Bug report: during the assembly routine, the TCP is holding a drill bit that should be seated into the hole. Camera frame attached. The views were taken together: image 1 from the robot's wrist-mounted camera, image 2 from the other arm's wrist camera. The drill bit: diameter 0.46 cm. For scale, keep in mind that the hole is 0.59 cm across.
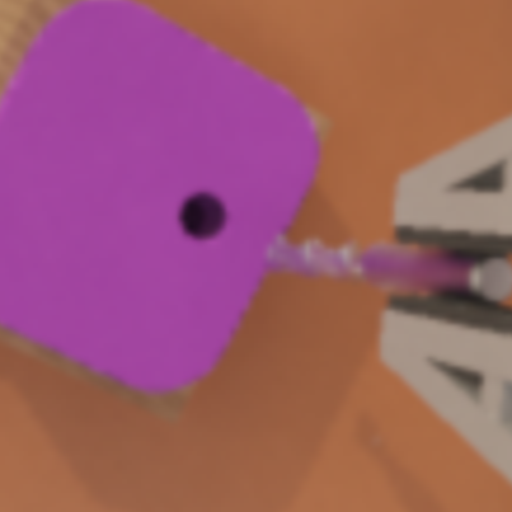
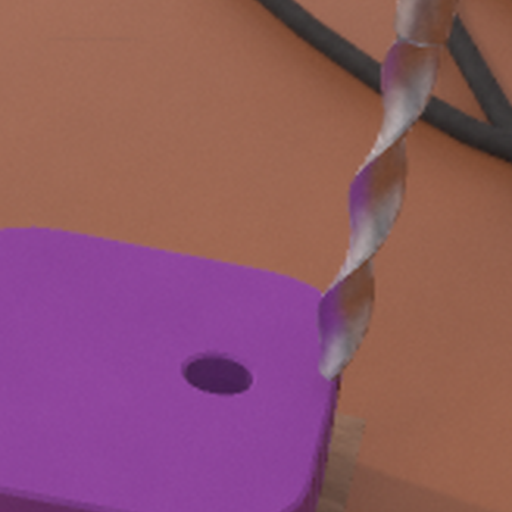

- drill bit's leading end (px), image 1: (275, 252)
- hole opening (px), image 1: (204, 217)
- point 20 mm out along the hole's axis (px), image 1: (242, 220)
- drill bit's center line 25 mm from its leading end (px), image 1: (354, 262)
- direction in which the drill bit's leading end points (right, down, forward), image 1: [-0.46, -0.06, 0.89]
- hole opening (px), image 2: (219, 372)
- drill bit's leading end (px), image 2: (330, 366)
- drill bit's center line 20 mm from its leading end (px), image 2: (385, 161)
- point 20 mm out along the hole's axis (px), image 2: (249, 169)
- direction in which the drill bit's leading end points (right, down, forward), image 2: [-0.25, 0.86, 0.45]
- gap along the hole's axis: 2.8 mm
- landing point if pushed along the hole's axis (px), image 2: (325, 392)
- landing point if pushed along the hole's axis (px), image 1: (270, 251)
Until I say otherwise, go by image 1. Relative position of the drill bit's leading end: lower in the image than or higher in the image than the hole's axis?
lower
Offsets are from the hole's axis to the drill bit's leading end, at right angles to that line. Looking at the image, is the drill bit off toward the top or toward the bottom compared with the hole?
It's off toward the bottom of the image.
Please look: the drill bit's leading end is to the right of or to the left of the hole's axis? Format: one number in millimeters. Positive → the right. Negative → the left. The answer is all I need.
8.2
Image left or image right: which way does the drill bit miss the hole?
Image right
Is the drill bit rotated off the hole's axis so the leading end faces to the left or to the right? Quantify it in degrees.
5° left
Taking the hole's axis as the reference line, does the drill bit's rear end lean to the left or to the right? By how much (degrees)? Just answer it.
5° right
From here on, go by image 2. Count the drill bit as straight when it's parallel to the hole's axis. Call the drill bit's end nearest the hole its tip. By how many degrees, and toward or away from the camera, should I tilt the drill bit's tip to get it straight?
2 degrees, away from the camera.
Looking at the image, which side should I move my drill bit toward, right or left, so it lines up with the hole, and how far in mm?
Left, 9.3 mm
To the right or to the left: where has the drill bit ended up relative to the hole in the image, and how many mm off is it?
To the right, 9.3 mm
